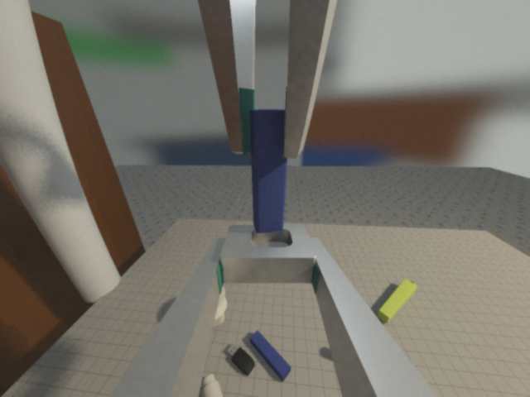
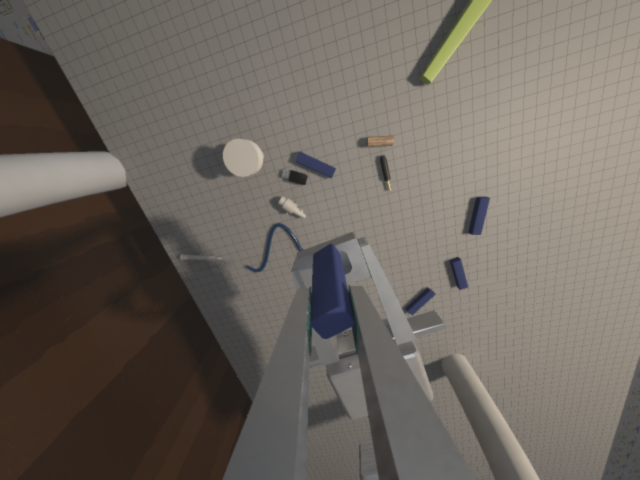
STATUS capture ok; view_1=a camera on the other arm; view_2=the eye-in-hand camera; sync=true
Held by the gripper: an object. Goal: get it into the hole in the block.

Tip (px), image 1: [267, 225]
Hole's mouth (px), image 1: [271, 237]
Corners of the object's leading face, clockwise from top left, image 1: [252, 221], [278, 218], [284, 230], [256, 233]
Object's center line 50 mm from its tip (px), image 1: [269, 140]
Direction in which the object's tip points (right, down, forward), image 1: [0.00, 0.89, 0.46]
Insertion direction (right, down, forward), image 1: [0.00, 0.93, 0.37]
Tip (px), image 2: [327, 255]
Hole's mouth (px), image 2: [334, 265]
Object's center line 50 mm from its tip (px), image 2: [330, 303]
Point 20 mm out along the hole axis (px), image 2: [335, 279]
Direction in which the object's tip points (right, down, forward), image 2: [0.00, -0.40, 0.92]
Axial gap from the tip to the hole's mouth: 2 mm
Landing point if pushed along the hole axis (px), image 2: [327, 254]
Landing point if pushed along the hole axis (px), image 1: [267, 228]

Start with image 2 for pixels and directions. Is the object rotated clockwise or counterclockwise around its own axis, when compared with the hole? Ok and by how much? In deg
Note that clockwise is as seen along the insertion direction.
Counterclockwise, 12°

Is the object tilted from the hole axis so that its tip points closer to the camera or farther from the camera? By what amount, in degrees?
Closer, 6°

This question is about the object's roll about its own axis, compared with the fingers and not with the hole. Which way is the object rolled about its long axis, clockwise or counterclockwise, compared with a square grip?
Counterclockwise

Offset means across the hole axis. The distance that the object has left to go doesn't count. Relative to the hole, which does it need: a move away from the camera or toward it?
away

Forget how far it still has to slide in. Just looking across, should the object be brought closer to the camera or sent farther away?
farther away

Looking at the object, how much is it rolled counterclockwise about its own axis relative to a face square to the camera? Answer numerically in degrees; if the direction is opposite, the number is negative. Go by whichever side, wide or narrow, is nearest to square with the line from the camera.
+30

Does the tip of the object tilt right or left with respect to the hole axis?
Left

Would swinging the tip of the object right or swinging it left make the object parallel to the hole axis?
Right

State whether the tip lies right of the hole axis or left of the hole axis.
Left

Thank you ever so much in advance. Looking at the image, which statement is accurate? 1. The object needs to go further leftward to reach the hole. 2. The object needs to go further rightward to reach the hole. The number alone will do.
2
